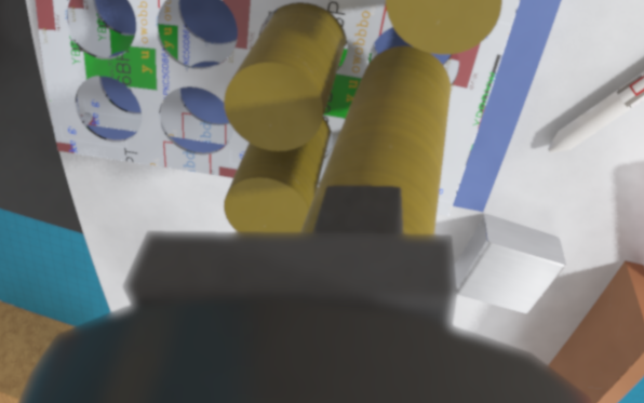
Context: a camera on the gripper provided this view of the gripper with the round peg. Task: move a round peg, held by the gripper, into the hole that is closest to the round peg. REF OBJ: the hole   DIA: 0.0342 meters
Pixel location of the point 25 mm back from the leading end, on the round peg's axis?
(397, 122)

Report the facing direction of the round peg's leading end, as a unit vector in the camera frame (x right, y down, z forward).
[0.14, -0.68, 0.72]

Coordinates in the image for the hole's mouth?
(413, 64)

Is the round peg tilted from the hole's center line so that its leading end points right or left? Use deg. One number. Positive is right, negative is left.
5.1

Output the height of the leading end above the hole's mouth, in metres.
0.0185

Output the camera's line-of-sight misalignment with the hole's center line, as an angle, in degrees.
24.7

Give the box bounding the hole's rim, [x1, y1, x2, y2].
[368, 22, 458, 103]

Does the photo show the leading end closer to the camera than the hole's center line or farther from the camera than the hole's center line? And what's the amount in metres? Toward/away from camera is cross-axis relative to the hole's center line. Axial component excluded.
0.0002 m farther

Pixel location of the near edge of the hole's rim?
(415, 22)

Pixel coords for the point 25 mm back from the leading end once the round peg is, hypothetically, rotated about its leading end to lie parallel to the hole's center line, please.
(404, 122)

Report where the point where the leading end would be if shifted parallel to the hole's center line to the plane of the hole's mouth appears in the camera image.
(407, 64)

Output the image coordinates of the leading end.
(406, 86)
